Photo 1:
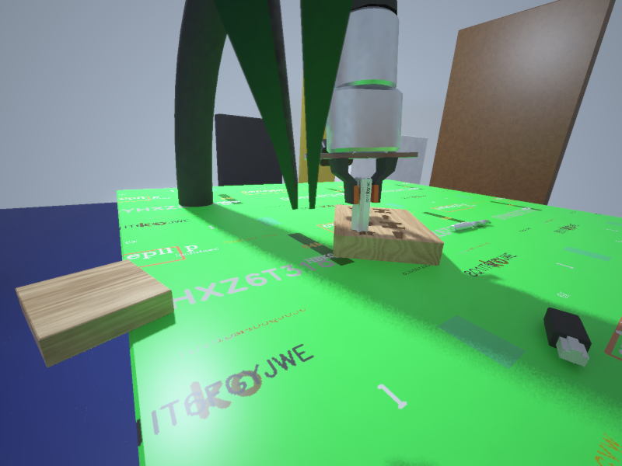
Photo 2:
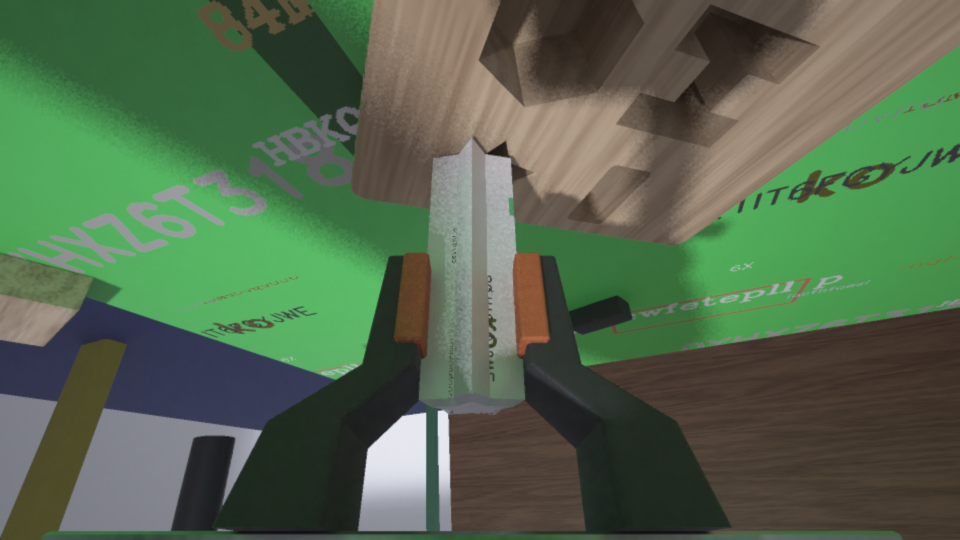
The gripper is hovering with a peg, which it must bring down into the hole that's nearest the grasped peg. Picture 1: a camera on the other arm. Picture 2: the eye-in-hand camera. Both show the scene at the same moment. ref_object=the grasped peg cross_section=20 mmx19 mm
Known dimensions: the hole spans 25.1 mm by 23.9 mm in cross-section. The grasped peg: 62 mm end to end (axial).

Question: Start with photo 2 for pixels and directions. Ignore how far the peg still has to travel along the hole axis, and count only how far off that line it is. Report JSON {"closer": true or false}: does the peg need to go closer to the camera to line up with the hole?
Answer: {"closer": false}
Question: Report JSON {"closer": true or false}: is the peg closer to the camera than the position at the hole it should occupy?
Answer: {"closer": true}
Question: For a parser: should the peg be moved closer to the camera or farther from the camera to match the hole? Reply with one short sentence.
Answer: It should be moved farther from the camera.
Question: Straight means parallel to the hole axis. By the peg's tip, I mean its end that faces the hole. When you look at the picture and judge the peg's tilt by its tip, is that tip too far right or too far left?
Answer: The tip is too far right.
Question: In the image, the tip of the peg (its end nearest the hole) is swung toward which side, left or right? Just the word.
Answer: right
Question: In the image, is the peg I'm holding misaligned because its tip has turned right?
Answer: Yes
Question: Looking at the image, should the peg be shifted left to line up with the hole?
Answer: No
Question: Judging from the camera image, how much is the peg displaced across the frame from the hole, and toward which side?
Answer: 4.1 mm toward the left
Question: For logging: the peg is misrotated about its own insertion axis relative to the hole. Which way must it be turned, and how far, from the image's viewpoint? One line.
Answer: clockwise 19 degrees
